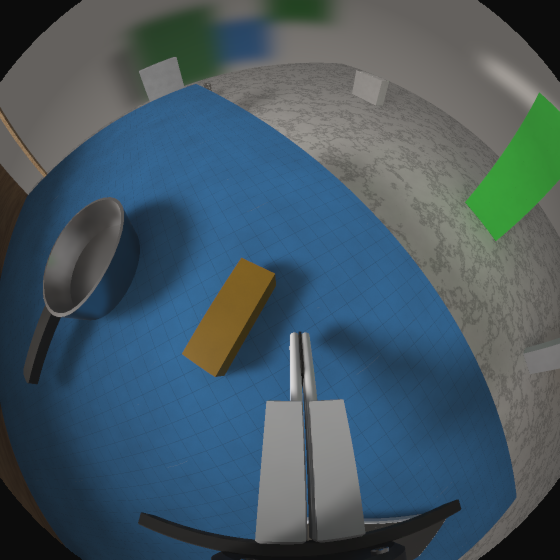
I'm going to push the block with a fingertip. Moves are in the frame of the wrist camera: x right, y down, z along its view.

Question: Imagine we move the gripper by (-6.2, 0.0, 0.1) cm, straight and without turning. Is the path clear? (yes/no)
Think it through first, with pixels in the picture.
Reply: Path of the gripper's tip: (299, 340) to (208, 338)
Height above the table: 1.8 cm to 1.8 cm
After 3.4 cm, a finger hits the block at (238, 335).
Answer: no
